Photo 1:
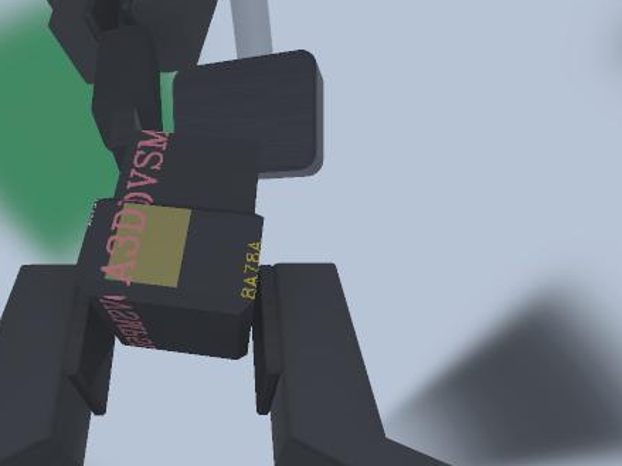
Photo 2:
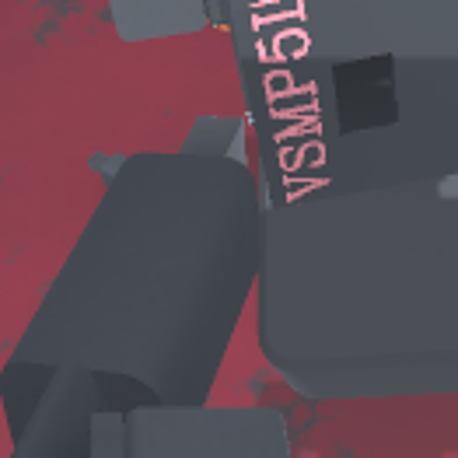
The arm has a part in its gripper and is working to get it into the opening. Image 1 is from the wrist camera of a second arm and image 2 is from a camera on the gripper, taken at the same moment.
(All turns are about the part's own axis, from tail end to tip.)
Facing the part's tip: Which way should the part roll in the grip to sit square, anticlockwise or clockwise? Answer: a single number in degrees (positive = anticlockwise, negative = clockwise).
7.4

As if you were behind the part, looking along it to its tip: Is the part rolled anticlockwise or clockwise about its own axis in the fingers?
anticlockwise

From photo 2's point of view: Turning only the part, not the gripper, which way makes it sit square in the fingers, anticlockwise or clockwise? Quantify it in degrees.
7.4° clockwise
